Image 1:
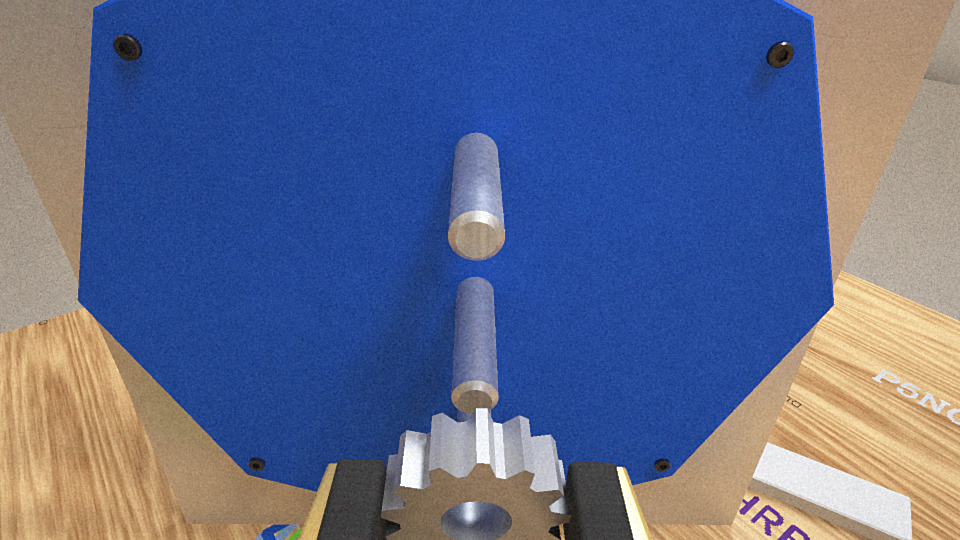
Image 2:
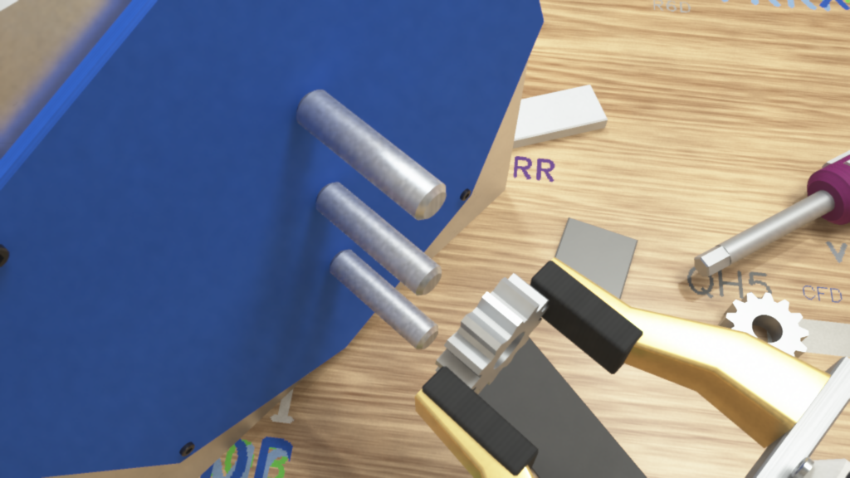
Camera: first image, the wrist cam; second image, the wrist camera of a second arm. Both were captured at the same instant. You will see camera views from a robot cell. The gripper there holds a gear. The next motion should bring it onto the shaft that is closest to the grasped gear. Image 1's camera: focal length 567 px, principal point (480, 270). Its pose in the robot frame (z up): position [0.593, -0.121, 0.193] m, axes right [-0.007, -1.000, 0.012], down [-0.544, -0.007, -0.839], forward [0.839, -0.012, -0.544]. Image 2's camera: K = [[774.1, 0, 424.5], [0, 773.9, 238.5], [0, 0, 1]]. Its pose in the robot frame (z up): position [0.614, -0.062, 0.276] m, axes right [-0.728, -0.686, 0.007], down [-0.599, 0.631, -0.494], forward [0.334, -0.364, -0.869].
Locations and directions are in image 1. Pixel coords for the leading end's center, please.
(475, 467)
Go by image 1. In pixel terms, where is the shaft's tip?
(474, 402)
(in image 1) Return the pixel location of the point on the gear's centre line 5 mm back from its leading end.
(475, 495)
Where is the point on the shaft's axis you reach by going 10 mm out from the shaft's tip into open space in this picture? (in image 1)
(474, 446)
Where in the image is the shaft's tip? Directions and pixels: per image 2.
(432, 284)
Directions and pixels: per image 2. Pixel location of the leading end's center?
(476, 322)
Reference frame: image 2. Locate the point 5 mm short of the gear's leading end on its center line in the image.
(493, 337)
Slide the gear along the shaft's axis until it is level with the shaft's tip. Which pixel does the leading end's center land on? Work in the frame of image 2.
(432, 285)
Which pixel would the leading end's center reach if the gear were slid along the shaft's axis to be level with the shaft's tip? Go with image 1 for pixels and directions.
(475, 405)
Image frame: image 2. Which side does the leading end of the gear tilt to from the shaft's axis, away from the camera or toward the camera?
Toward
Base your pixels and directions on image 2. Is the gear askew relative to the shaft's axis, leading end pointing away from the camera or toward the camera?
Toward
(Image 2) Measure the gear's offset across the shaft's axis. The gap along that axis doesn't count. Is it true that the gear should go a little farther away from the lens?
No
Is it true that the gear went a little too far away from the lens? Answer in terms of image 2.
Yes
